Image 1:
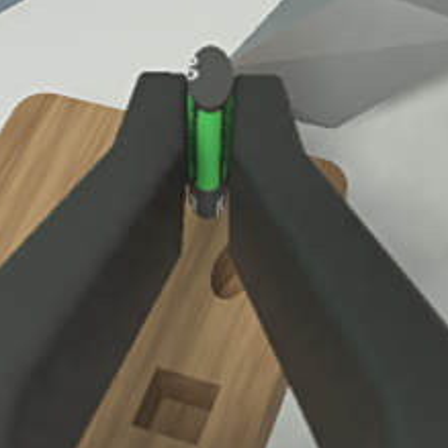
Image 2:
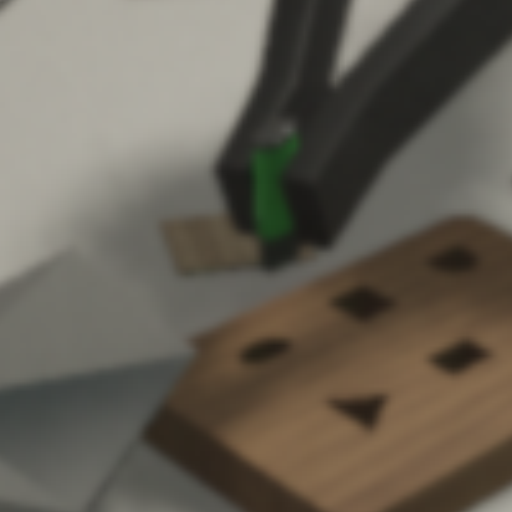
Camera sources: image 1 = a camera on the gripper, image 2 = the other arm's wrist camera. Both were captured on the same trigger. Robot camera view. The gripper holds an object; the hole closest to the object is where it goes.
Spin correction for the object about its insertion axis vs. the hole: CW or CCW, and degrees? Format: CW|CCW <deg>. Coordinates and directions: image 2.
CW 18.8
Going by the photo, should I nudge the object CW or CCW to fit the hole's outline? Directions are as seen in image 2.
Nudge it 18.8° CW.
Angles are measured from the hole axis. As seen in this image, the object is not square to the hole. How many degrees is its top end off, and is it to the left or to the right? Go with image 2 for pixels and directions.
4.6 degrees, to the left
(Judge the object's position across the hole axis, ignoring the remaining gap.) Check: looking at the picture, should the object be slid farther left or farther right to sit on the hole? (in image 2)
Farther left
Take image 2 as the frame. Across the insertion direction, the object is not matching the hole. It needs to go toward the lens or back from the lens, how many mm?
Back from the lens, 2.4 mm.
